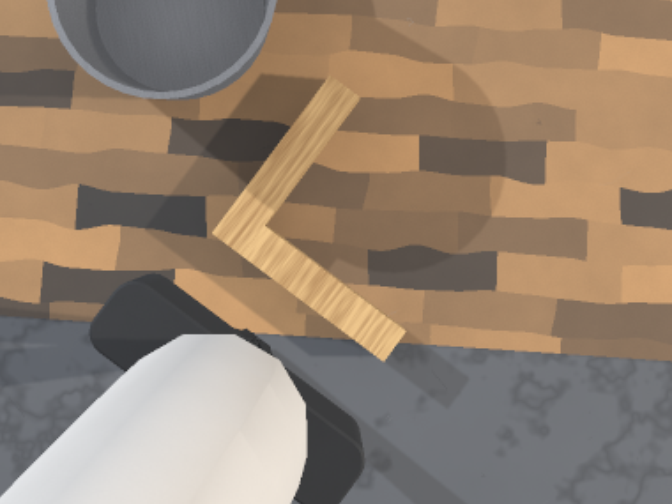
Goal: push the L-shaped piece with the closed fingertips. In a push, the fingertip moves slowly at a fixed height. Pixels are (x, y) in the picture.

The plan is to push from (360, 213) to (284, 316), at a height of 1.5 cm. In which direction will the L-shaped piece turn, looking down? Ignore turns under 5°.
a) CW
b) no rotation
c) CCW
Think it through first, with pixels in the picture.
In the picture, it goes mostly down.
The center of mass is at (304, 225).
The push's line passes right of the center of mass.
Pushing down, right of the center of mass, turns it clockwise.
Answer: a
